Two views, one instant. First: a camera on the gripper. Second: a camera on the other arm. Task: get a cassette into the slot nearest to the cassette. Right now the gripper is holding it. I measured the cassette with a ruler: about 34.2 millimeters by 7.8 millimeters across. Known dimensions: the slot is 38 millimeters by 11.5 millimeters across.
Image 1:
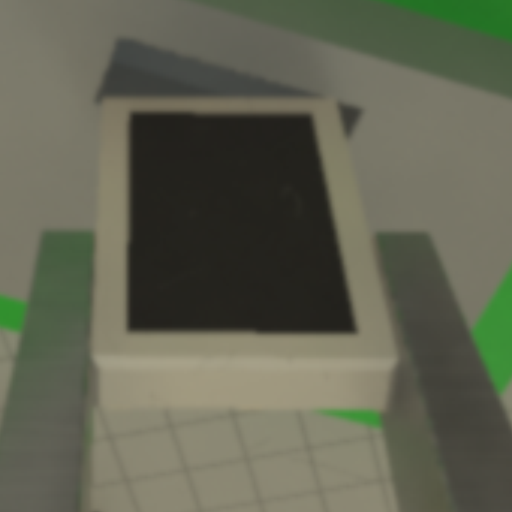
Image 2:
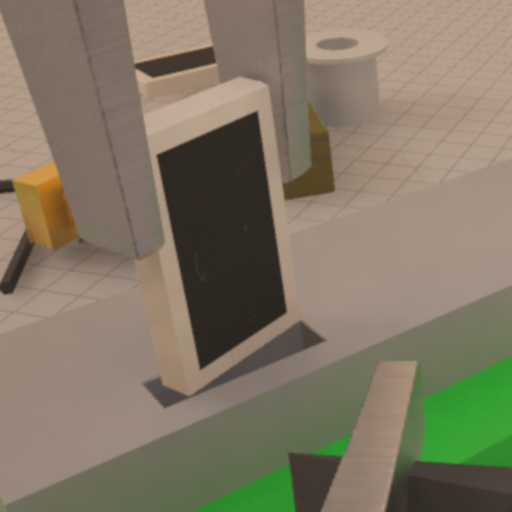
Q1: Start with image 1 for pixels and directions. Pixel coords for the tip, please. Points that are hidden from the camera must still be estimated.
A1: (217, 117)
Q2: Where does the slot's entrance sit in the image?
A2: (228, 106)
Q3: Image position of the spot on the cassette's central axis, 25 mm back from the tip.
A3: (226, 215)
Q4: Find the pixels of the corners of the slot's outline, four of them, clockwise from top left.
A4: (119, 37), (362, 110), (331, 171), (95, 102)
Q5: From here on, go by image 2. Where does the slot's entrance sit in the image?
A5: (236, 360)
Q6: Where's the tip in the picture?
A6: (235, 354)
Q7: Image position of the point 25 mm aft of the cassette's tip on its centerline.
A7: (218, 255)
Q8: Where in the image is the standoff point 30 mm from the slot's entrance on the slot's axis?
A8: (215, 239)
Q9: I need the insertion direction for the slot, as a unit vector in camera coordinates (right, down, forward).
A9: [0.01, 0.87, 0.50]
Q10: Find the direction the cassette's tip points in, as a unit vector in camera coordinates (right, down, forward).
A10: [0.01, 0.87, 0.50]
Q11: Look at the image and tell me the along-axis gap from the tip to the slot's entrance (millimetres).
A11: 0.1 mm
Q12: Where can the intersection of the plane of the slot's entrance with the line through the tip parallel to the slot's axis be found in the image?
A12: (235, 354)
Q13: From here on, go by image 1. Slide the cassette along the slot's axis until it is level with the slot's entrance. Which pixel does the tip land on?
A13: (217, 116)
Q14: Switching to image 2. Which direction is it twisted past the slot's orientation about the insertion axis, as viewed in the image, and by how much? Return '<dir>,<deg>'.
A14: counterclockwise,19
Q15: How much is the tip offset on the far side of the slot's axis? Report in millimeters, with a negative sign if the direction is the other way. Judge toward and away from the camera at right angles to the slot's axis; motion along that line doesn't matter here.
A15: 2.4
